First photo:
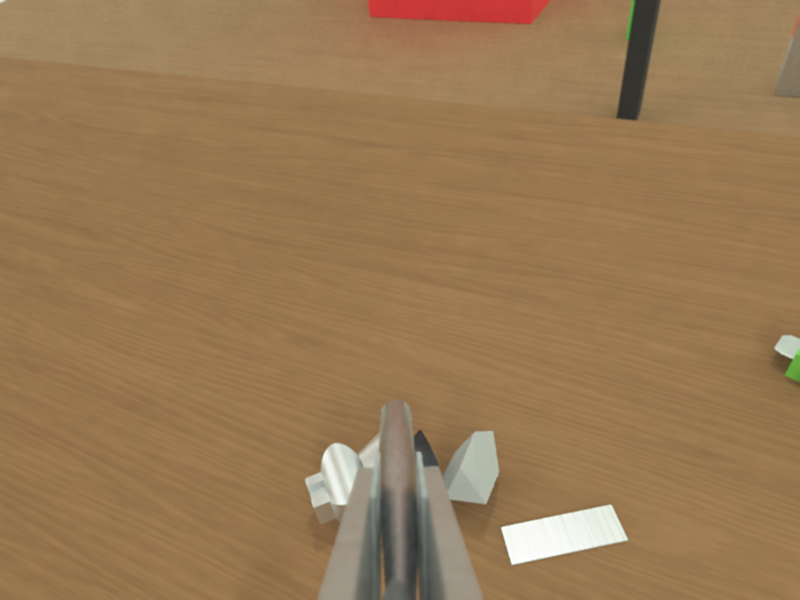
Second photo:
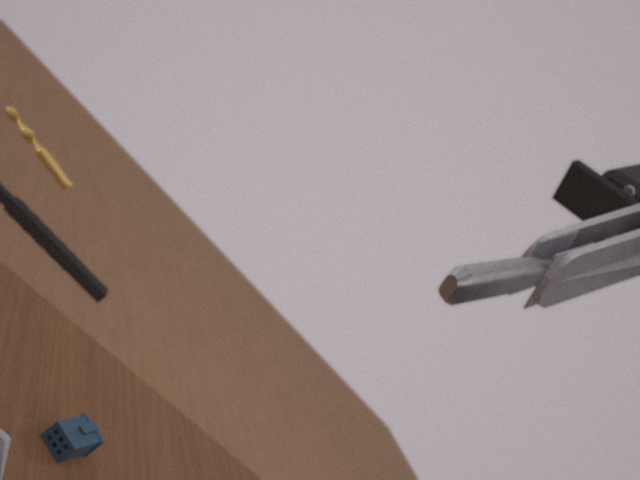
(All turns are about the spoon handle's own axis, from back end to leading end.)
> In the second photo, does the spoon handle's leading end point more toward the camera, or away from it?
Toward
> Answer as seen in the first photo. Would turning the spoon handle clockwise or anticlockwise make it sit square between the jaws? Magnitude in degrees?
5° clockwise
